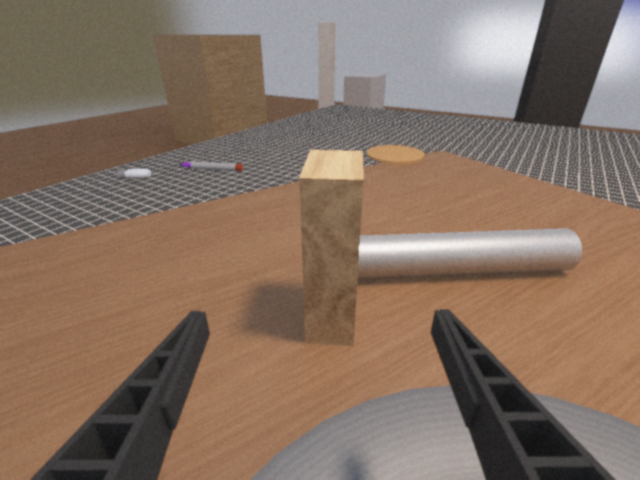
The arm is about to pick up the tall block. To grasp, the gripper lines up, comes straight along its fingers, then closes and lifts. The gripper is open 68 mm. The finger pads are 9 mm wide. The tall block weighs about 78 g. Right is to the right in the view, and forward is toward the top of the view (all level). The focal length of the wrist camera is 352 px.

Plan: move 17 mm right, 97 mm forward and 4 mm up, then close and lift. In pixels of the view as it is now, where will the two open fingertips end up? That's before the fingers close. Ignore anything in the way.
(287, 189) and (414, 188)

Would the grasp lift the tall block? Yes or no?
Yes
